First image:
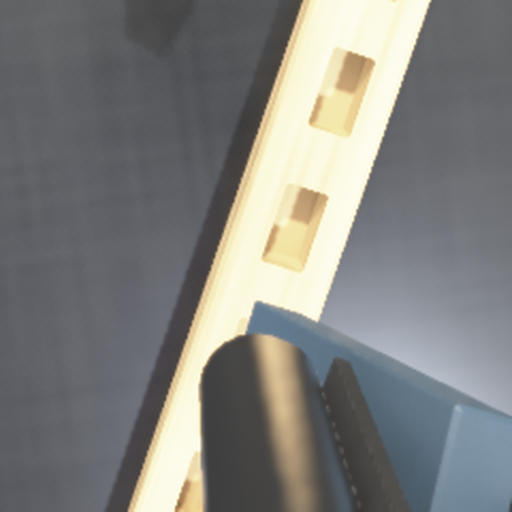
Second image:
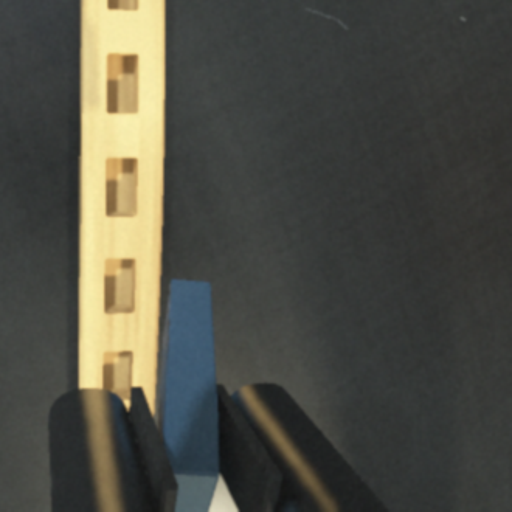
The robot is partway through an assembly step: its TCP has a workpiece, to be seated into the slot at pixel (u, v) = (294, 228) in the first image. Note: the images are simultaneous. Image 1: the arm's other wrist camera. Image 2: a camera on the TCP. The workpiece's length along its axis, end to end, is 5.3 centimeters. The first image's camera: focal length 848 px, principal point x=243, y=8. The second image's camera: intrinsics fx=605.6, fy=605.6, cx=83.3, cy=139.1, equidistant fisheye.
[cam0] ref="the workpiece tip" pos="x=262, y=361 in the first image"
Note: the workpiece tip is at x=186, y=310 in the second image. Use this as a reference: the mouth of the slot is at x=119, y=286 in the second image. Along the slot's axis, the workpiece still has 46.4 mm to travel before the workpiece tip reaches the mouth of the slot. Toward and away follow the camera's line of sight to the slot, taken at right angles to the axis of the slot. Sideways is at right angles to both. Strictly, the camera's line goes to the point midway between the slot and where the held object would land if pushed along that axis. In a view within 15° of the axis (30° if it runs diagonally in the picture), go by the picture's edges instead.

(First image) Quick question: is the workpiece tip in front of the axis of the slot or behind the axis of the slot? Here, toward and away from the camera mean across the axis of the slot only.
Behind
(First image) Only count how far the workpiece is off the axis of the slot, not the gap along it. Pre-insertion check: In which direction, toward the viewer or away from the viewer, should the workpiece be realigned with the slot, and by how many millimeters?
Toward the viewer, 1.9 mm
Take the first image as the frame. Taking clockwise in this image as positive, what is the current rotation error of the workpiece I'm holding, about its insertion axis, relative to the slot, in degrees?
+2°
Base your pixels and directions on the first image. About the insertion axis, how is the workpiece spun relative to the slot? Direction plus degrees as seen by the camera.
CW 2°
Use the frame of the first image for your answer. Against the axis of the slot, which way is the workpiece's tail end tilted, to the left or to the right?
Right
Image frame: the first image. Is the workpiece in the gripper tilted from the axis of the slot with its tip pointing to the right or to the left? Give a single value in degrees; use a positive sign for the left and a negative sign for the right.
19
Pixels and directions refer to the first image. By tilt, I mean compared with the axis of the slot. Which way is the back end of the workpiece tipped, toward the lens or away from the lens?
Toward the lens
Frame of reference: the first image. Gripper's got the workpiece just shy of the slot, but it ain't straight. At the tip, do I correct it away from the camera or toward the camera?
Toward
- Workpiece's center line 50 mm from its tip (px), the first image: x=455, y=494
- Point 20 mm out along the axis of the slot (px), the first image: x=309, y=263
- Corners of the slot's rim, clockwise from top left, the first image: x=287, y=181, x=329, y=195, x=302, y=273, x=260, y=260
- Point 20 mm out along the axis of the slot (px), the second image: x=129, y=308
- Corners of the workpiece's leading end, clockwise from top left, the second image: x=173, y=280, x=208, y=282, x=198, y=339, x=165, y=337
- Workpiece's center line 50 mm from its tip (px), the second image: x=183, y=491
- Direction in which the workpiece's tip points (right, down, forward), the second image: [0.15, -0.33, 0.93]
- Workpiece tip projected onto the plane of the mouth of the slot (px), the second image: x=149, y=258
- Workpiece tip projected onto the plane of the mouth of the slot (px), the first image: x=242, y=253
